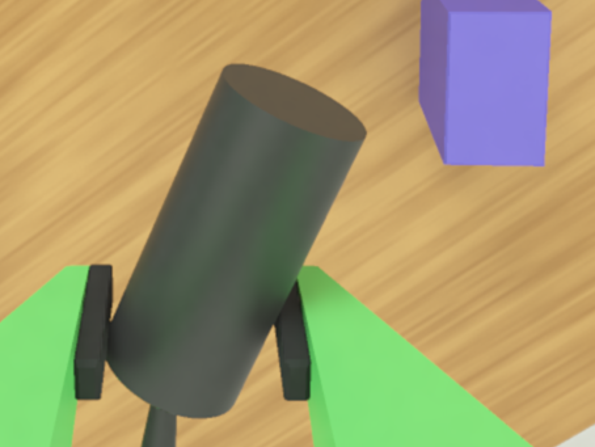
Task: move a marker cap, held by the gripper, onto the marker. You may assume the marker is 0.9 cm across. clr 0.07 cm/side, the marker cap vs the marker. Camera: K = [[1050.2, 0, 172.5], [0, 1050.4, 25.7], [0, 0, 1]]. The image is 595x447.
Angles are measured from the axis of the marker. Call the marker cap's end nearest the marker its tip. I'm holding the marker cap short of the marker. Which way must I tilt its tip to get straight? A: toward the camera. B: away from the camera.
B
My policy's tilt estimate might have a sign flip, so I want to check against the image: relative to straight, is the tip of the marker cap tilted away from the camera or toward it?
The tip is tilted toward the camera.
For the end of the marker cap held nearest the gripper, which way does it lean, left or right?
right
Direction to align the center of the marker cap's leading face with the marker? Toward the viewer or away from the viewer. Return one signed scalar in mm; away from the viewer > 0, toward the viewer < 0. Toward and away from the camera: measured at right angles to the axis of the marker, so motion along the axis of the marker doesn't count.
1.7
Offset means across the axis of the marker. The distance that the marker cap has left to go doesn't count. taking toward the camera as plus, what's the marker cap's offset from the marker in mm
+1.7 mm
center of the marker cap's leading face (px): x=169, y=369
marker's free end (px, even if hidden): x=164, y=399
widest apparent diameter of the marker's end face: 26 px
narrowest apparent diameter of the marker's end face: 17 px
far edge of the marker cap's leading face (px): x=173, y=330
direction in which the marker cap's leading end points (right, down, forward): [-0.38, 0.89, 0.26]
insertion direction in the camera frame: [-0.11, 0.95, 0.30]
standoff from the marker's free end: 4.8 mm
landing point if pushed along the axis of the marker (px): x=164, y=409
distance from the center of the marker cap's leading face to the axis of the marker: 1.7 mm
